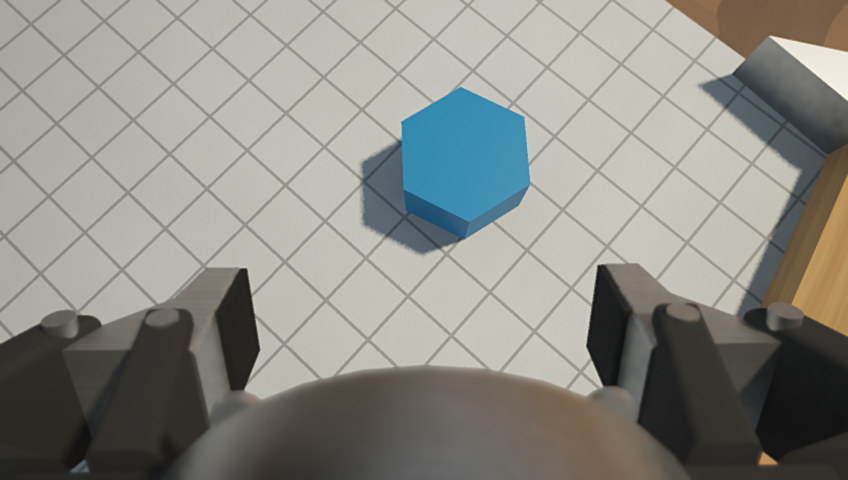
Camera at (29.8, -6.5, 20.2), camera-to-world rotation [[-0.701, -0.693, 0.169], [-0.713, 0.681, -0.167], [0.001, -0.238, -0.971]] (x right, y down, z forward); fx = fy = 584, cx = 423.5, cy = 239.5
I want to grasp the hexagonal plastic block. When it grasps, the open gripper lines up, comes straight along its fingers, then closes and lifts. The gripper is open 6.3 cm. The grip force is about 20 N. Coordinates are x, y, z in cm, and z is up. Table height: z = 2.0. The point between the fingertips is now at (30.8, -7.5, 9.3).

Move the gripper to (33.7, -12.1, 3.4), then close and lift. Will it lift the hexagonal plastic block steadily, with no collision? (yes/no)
yes

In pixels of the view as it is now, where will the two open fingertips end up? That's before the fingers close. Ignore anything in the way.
(361, 158) and (566, 156)

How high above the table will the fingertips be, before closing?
1.4 cm

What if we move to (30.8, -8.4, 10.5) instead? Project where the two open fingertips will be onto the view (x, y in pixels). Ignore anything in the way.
(276, 262) and (647, 258)

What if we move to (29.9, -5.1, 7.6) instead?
(218, 428) and (524, 425)
